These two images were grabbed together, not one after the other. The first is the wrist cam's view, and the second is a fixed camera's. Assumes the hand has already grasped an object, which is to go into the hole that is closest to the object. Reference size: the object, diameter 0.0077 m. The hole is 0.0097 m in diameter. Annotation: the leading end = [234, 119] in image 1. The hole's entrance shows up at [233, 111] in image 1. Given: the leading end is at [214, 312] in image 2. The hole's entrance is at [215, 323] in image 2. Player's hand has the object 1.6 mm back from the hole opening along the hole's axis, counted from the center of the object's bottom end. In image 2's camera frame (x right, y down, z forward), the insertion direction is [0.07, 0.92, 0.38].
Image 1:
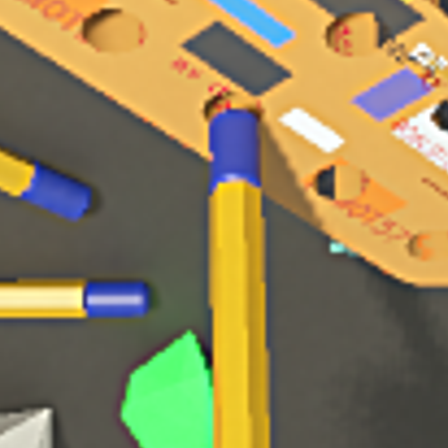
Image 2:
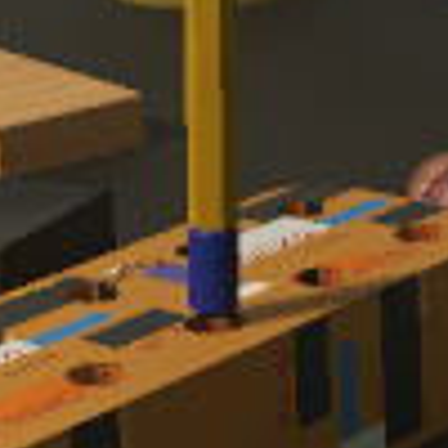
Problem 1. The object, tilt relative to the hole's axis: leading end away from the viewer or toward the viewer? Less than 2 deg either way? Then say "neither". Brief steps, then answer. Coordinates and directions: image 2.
If it were straight, the object would be seen about 71° from end-on
It's seen about 72° from end-on
Its tail end leans 72 - 71 = 1° away from the viewer, so its leading end points toward the viewer
Answer: neither

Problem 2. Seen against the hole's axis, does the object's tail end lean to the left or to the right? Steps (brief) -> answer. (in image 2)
Leading end at [214, 312]
30 mm back along its center line: [212, 117]
If it were straight, that would be at [203, 119]
The difference has a component of 9.7 px to the right
At about 6.84 px/mm, that's 9.7 / 6.84 = 1.4 mm
Its tail end leans asin(1.4 / 30) = 3° that way, so its leading end points to the left
Answer: right

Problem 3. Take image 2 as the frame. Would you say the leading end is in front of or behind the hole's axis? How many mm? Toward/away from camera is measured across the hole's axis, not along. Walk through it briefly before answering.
Image 2: leading end at [214, 312], hole at [215, 323]
Image 1: leading end at [234, 119], hole at [233, 111]
Let g be the gap along the axis, d the offset away from image 2's camera, and s the offset to the right in image 2
s ≈ 0.0 mm
In image 2 it looks 1.6 mm out along the axis: 0.94 g + 0.34 d = 1.6
In image 1 it looks 0.1 mm across the axis (right is positive): 1.0 d - 0.04 s = 0.1
Solving: g = 1.7 mm, d = 0.1 mm
Answer: behind, 0.1 mm
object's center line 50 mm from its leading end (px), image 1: [240, 412]
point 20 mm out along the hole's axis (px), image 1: [232, 215]
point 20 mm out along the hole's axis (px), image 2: [207, 195]
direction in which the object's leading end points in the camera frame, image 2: [0.02, 0.93, 0.36]
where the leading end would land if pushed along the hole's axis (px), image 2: [215, 322]
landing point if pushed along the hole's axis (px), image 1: [234, 111]
